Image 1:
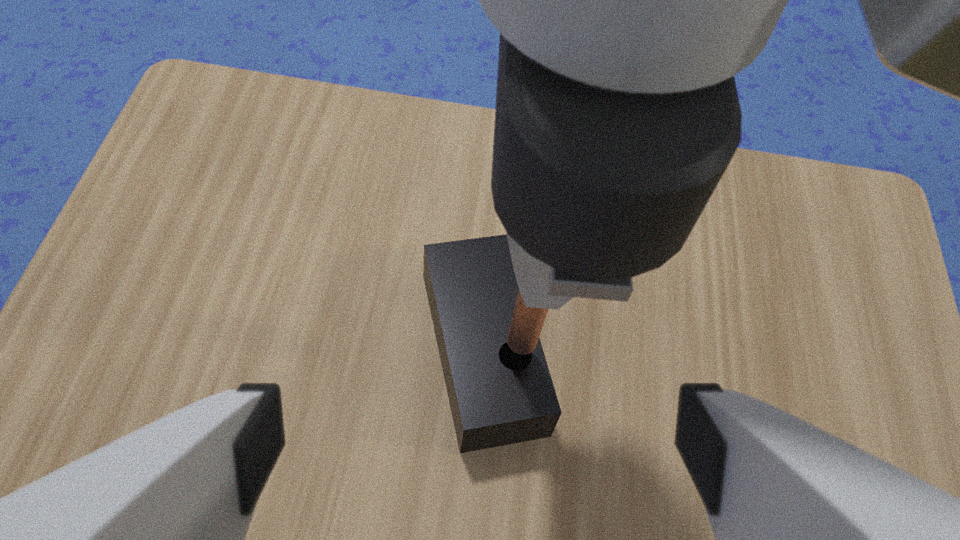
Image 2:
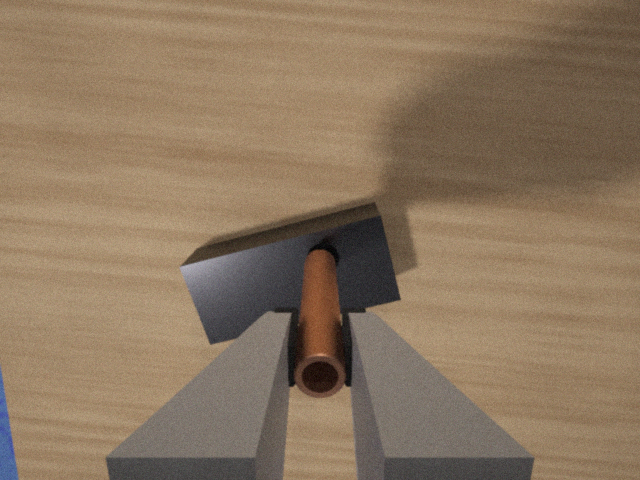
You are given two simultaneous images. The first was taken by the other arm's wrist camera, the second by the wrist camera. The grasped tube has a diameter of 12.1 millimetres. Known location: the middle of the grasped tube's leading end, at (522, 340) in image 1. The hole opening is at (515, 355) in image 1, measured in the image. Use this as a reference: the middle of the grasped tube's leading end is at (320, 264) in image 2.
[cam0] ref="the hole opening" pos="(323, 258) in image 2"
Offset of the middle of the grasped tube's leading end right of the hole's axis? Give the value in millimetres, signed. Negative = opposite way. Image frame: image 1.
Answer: 1
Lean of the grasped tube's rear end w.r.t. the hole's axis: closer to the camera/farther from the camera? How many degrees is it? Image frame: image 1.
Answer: closer, 1°
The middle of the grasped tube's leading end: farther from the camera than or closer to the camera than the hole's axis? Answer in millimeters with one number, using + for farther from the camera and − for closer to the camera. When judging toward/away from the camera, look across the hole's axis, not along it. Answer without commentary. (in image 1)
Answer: 1
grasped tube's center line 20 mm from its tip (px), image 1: (529, 316)
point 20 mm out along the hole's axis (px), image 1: (521, 331)
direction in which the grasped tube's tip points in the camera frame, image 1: [-0.08, 0.54, 0.84]
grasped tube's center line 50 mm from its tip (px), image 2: (320, 325)
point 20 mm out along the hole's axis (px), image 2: (322, 276)
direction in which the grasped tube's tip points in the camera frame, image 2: [0.00, -0.30, 0.95]
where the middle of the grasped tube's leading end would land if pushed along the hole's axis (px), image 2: (320, 255)
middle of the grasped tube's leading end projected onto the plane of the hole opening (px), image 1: (518, 353)
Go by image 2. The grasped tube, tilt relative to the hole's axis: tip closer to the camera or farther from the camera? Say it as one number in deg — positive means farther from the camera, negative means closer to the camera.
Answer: 0
